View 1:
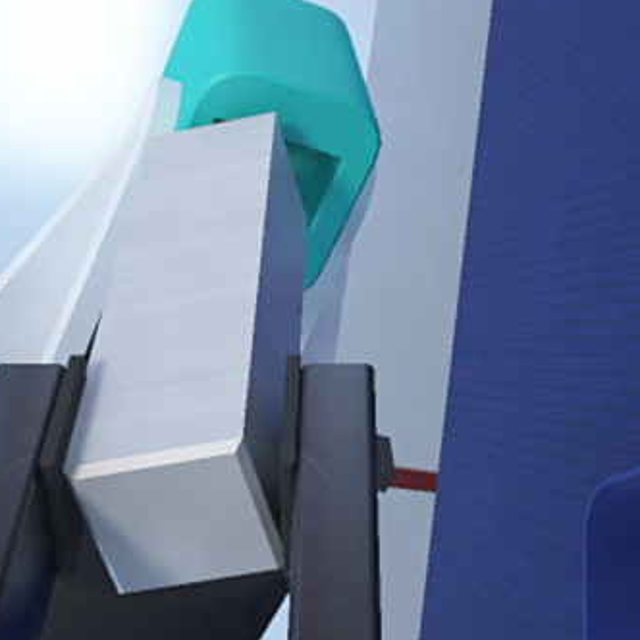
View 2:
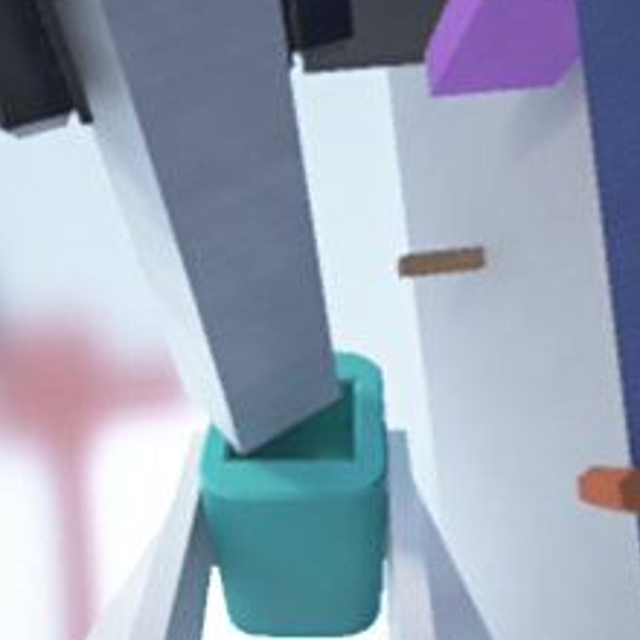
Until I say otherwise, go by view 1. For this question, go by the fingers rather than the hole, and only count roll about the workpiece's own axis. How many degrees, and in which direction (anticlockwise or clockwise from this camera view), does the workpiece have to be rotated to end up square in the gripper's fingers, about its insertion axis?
13°, clockwise

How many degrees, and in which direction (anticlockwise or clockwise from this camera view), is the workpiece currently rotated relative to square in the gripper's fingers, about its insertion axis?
13°, anticlockwise

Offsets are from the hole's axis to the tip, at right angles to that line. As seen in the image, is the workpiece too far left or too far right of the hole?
Too far left

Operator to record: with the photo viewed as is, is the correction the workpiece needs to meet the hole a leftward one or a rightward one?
Rightward

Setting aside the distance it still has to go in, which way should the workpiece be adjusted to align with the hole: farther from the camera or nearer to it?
Farther

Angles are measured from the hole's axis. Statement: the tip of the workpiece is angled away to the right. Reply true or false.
true

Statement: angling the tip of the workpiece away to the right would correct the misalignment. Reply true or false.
false

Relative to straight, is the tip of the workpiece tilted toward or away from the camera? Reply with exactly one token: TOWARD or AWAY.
TOWARD

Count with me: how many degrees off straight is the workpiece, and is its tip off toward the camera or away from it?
2 degrees, toward the camera.

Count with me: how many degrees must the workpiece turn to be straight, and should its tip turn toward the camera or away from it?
2 degrees, away from the camera.
